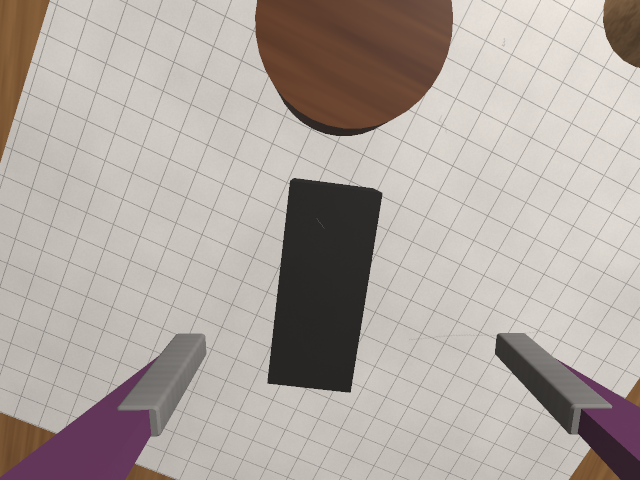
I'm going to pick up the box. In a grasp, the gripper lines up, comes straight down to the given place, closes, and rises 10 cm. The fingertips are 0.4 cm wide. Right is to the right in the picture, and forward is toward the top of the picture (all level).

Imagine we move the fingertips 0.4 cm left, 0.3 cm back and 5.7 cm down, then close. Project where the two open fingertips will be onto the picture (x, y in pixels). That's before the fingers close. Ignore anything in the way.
(233, 288) and (425, 288)

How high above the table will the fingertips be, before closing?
2.1 cm

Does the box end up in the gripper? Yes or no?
Yes
